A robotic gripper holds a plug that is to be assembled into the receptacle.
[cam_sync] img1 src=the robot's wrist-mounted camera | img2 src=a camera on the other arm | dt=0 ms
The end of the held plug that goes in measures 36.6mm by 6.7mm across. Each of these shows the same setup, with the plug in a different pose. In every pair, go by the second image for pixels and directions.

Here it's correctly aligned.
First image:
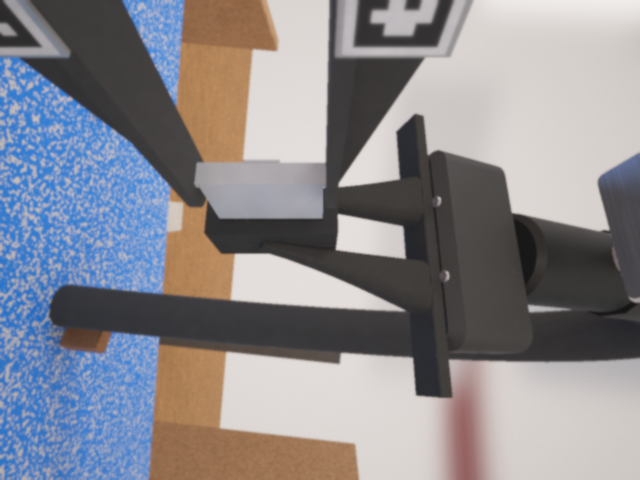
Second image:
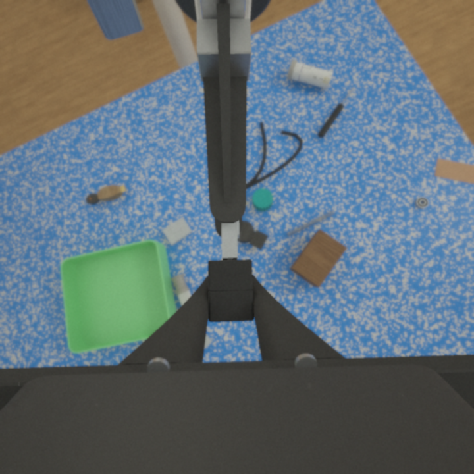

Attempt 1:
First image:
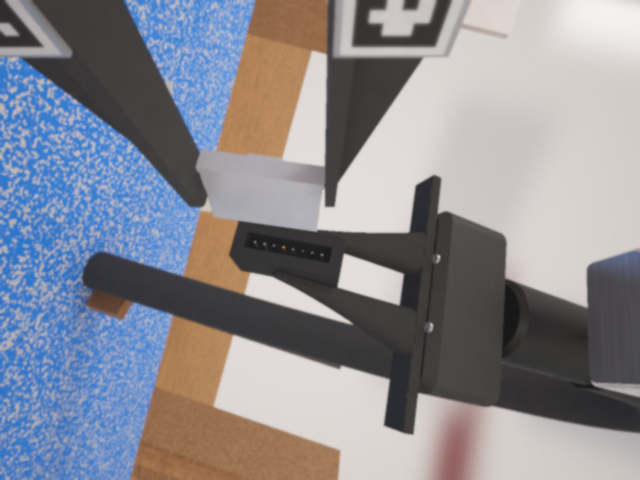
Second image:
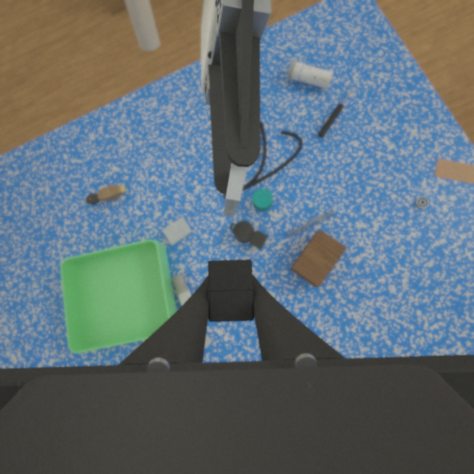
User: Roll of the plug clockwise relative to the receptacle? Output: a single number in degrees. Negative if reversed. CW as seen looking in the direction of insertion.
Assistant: -4
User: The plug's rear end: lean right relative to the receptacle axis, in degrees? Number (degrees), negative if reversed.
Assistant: 11
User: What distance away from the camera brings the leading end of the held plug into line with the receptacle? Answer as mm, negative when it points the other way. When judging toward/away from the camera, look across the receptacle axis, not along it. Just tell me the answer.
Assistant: -5.5
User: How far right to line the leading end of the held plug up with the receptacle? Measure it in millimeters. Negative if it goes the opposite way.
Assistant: -0.8
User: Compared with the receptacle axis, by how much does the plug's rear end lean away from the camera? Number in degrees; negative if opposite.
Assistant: -1
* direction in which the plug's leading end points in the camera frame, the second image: [-0.16, 0.97, -0.15]
